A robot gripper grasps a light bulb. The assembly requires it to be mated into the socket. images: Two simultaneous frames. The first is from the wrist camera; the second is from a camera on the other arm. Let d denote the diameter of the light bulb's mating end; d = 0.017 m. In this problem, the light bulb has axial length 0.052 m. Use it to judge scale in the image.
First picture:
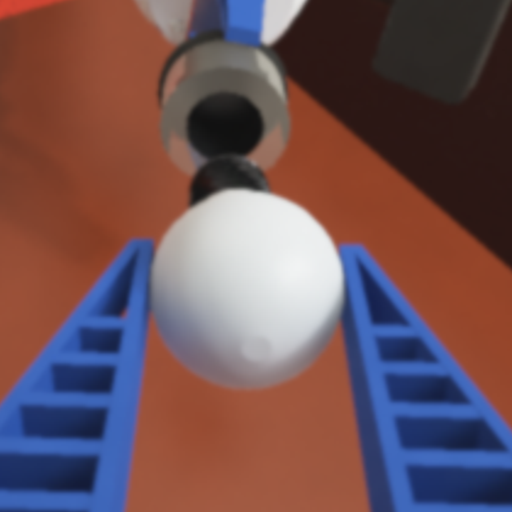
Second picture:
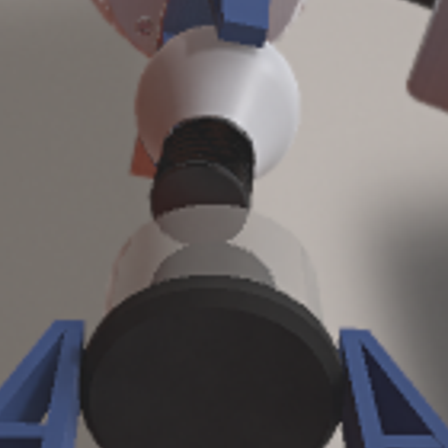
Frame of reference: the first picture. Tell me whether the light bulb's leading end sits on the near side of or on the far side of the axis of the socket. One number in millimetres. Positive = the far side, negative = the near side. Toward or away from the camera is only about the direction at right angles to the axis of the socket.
2.7
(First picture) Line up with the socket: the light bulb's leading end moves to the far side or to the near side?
near side
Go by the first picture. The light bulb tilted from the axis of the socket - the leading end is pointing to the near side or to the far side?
far side
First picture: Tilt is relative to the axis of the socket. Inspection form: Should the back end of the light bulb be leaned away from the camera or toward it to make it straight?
The back end should be leaned 3° away from the camera.
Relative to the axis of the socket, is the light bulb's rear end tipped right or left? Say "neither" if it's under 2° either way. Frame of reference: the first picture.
right
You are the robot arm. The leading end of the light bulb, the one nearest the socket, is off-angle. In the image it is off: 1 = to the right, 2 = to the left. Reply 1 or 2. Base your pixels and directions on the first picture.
2
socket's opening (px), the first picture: [225, 128]
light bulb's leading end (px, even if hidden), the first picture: [228, 189]
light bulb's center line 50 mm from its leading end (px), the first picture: [255, 338]
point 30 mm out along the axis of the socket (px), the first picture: [228, 193]
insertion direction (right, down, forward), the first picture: [-0.02, -0.45, 0.89]
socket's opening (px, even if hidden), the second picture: [213, 295]
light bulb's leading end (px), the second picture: [199, 207]
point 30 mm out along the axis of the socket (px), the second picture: [215, 194]
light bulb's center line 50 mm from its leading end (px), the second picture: [222, 79]
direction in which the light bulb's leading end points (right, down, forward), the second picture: [-0.10, 0.51, -0.85]
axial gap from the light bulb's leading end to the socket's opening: 24.1 mm
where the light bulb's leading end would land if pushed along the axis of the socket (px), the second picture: [195, 291]
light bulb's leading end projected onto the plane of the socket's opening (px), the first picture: [225, 138]
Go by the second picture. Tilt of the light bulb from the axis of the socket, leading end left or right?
left
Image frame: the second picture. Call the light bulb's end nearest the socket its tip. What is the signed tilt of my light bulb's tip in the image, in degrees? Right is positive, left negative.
-4°
